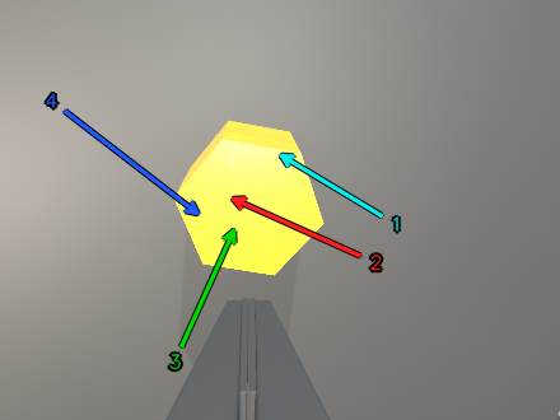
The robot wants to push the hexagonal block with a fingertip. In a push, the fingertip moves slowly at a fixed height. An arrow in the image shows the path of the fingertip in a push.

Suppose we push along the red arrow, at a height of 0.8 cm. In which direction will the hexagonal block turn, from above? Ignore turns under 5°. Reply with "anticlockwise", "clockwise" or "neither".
clockwise
